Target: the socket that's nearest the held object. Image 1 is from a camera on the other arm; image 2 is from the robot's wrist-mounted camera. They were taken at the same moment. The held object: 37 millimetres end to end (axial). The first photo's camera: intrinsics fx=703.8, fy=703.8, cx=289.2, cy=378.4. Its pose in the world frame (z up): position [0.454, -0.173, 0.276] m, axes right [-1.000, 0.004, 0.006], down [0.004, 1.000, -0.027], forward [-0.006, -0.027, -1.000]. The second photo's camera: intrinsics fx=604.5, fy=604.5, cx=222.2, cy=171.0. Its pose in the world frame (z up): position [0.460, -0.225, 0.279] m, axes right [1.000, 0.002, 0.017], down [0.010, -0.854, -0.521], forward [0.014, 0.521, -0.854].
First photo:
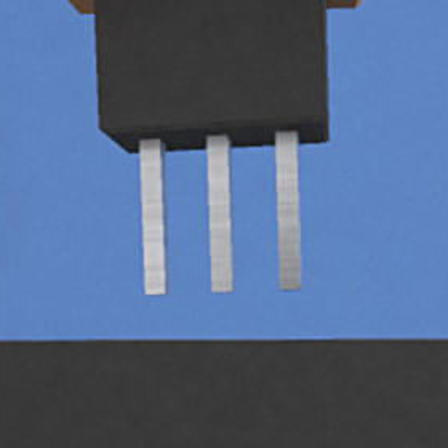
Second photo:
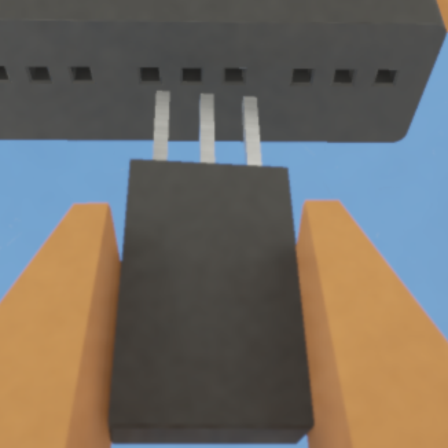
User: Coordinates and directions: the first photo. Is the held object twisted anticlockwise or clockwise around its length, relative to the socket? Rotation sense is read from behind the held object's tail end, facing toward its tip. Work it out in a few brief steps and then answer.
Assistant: Across its tip, its midline runs from (148, 295) to (301, 289)
Matched to the socket, that would run from (146, 294) to (301, 290)
So it's rolled about 6° clockwise
So: Clockwise
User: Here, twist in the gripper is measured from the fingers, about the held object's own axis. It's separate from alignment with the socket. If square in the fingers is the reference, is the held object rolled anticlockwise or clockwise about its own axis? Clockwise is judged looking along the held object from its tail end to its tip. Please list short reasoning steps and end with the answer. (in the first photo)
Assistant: Across its tip, its midline runs from (148, 295) to (301, 289)
Square in the fingers, that would run from (146, 294) to (301, 290)
So it's rolled about 6° clockwise
So: Clockwise
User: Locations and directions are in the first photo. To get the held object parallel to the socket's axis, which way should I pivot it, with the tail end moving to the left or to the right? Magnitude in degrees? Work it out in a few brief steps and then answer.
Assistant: Tip at (224, 292)
20 mm back along its center line: (215, 20)
If it were straight, that would be at (221, 19)
The difference has a component of 6.2 px to the left
At about 13.64 px/mm, that's 6.2 / 13.64 = 0.5 mm
Its tail end leans asin(0.5 / 20) = 1° that way, so its tip points to the right
So: Right, 1°
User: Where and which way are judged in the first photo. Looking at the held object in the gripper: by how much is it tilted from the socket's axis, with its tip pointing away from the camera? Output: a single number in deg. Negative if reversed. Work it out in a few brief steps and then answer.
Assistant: Tip at (224, 292)
20 mm back along its center line: (215, 20)
If it were straight, that would be at (221, 19)
The difference has a component of 1.6 px further from the camera
At about 6.07 px/mm, that's 1.6 / 6.07 = 0.3 mm
Its tail end leans asin(0.3 / 20) = 1° that way, so its tip points nearer to the camera
So: -1
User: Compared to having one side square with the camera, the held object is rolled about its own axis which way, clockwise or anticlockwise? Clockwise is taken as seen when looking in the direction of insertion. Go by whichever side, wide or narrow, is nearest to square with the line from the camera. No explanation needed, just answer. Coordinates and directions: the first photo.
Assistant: Clockwise
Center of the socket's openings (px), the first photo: (248, 339)
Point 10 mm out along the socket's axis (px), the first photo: (247, 205)
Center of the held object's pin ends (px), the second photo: (206, 98)
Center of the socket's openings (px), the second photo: (191, 76)
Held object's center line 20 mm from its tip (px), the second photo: (207, 249)
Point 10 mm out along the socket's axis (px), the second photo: (189, 140)
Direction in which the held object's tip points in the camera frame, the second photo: [-0.02, -0.81, 0.58]
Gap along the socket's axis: 3.6 mm
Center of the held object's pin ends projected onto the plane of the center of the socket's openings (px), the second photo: (206, 76)
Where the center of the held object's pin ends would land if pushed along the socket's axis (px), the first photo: (224, 339)
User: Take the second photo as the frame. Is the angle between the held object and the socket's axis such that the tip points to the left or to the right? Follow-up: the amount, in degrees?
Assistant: Left, 1°
